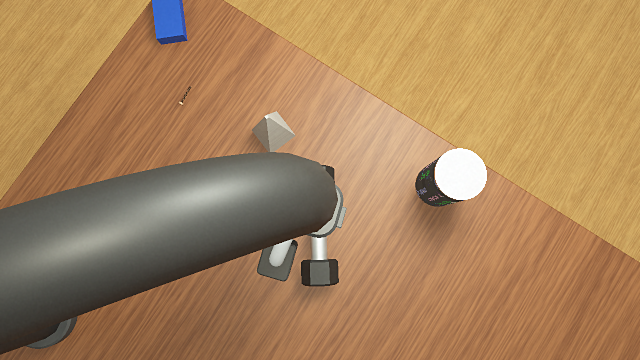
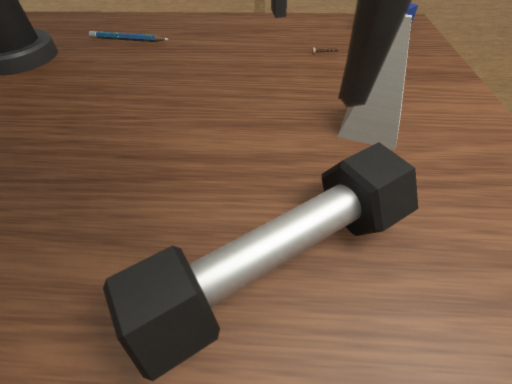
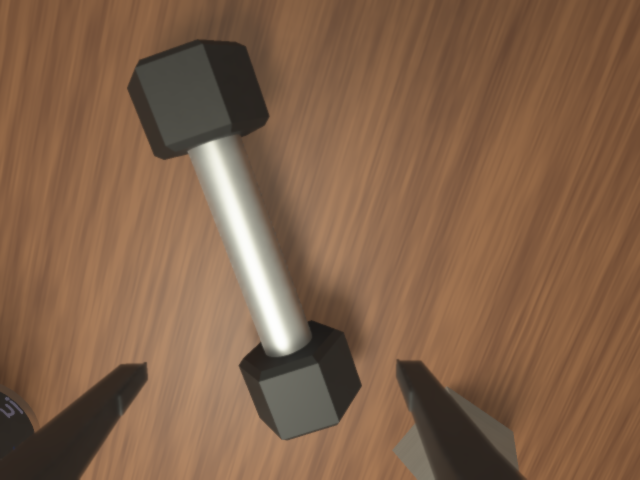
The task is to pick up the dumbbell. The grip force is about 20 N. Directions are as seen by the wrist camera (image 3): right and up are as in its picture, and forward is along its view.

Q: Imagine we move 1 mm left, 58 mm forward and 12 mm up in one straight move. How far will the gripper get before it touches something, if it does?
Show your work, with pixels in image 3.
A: Path of the gripper's tip: (272, 369) to (285, 294)
Height above the table: 120 mm to 61 mm
Nothing is in the way.
Answer: All the way
